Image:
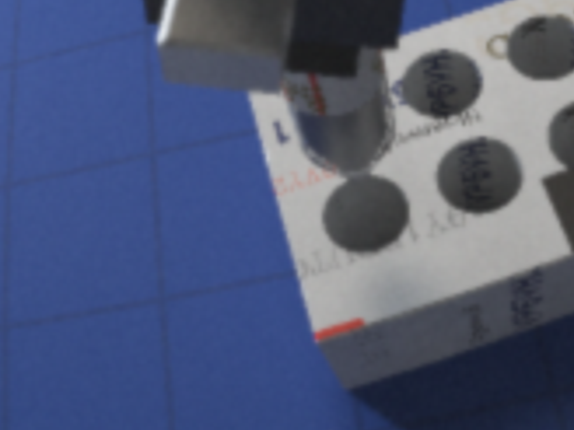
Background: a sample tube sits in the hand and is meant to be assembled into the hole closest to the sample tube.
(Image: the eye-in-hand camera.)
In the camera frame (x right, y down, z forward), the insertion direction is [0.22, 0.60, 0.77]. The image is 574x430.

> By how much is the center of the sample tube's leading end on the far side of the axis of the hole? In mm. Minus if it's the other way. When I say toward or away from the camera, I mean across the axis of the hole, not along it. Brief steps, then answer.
Leading end at (357, 172), hole at (365, 213)
Gap along the axis ≈ 19.5 mm
Pushed straight in, it lands at (372, 217)
Its miss has a component of 5.7 px nearer to the camera
Scale that way ≈ 4.12 px/mm
Offset = 5.7 / 4.12 = 1.4 mm
So: -1.4
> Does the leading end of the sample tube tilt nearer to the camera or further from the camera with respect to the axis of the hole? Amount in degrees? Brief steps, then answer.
If it were straight, the sample tube would be seen about 31° from end-on
It's seen about 30° from end-on
Its back end leans 31 - 30 = 1° nearer to the camera, so its leading end points further from the camera
So: 1 degree further
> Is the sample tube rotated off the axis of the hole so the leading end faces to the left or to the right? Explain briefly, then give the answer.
Leading end at (357, 172)
30 mm back along its center line: (335, 87)
If it were straight, that would be at (328, 87)
The difference has a component of 6.6 px to the right
At about 5.84 px/mm, that's 6.6 / 5.84 = 1.1 mm
Its back end leans asin(1.1 / 30) = 2° that way, so its leading end points to the left
So: left
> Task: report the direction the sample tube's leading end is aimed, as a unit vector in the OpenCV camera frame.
[0.18, 0.60, 0.78]
